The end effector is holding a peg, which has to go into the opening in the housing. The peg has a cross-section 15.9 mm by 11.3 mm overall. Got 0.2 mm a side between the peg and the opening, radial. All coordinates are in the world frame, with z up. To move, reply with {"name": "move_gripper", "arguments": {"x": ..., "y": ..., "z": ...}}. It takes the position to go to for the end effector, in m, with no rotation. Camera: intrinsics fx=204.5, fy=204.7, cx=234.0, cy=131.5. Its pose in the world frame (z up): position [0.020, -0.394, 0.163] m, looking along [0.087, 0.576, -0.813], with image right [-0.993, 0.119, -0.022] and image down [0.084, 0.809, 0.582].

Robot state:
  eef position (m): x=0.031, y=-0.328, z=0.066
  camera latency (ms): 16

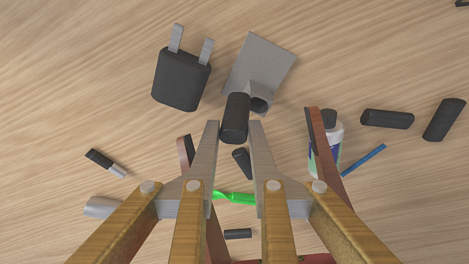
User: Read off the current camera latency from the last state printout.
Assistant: 16 ms
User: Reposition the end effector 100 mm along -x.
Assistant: {"name": "move_gripper", "arguments": {"x": -0.069, "y": -0.328, "z": 0.066}}
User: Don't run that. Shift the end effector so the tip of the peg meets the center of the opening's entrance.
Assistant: {"name": "move_gripper", "arguments": {"x": 0.018, "y": -0.318, "z": 0.061}}
